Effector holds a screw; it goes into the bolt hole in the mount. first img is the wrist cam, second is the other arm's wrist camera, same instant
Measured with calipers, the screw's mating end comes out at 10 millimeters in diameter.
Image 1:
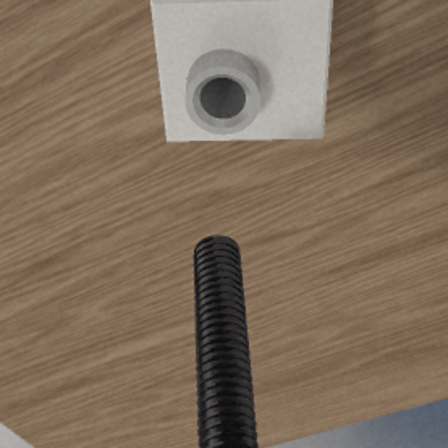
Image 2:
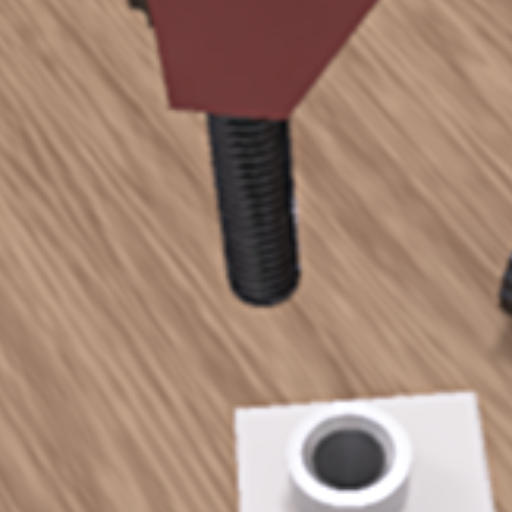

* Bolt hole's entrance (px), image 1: (222, 102)
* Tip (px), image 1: (216, 251)
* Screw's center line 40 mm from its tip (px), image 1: (226, 411)
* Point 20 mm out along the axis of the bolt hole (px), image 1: (219, 150)
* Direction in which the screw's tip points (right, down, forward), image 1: [-0.05, -0.72, 0.69]
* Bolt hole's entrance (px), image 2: (348, 452)
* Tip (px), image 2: (264, 279)
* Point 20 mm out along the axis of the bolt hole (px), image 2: (345, 372)
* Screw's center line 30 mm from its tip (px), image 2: (249, 134)
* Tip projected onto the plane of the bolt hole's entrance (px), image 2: (280, 456)
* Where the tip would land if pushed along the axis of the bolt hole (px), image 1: (223, 138)

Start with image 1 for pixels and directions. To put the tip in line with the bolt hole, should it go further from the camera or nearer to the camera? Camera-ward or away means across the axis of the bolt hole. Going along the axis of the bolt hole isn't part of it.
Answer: Nearer

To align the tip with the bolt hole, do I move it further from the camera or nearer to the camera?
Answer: Nearer

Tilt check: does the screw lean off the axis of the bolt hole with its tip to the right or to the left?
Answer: Left

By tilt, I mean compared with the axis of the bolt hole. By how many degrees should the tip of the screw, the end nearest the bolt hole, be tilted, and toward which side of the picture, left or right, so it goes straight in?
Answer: 4° to the right
